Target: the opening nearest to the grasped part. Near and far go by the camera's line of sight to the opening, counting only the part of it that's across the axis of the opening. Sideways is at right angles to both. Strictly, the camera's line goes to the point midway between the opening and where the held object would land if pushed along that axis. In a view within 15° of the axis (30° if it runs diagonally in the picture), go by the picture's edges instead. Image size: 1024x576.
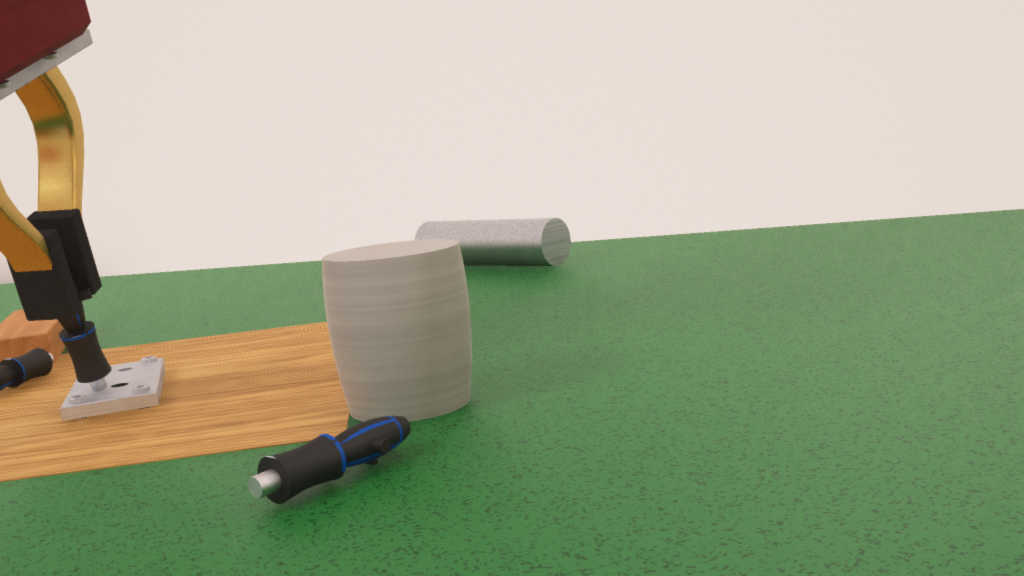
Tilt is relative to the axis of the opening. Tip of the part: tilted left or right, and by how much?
Right by 10°
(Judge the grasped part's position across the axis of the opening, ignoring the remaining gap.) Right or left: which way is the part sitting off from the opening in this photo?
left
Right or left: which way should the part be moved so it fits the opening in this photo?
right
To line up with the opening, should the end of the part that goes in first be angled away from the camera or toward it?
toward
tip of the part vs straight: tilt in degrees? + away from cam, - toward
+15°
